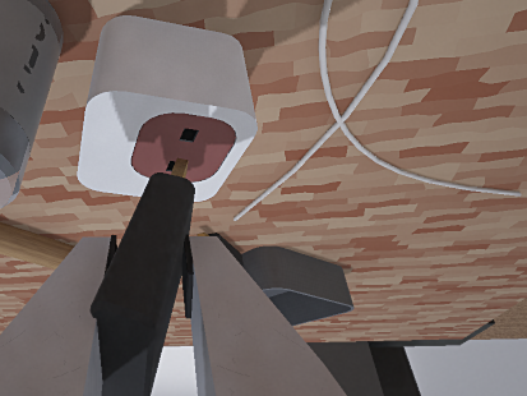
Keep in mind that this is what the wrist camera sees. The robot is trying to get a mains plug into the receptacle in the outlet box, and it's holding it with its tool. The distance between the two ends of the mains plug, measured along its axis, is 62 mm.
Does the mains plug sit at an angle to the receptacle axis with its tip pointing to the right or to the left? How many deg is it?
right, 13°

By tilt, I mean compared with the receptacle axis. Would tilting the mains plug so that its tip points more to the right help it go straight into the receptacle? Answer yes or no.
no

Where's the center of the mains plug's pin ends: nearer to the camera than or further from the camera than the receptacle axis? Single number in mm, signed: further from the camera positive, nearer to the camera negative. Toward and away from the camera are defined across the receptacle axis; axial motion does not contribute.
3

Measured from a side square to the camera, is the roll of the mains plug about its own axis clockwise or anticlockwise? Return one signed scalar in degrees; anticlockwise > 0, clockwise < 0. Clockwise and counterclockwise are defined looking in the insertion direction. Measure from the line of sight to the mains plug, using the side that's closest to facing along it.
9

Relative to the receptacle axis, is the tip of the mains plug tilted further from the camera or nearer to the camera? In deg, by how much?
further, 21°

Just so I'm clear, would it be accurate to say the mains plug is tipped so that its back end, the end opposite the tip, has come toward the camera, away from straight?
Yes

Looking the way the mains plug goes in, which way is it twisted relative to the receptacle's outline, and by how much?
Counterclockwise, 12°

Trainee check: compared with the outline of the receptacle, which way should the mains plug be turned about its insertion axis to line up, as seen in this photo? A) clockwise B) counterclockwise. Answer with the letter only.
A
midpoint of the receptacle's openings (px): x=181, y=151
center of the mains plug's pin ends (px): x=179, y=188
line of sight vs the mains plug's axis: 42°
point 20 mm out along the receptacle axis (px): x=182, y=199
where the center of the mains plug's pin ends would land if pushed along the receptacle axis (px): x=178, y=156
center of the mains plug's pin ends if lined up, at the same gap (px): x=182, y=184
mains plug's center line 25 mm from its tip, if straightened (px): x=180, y=258
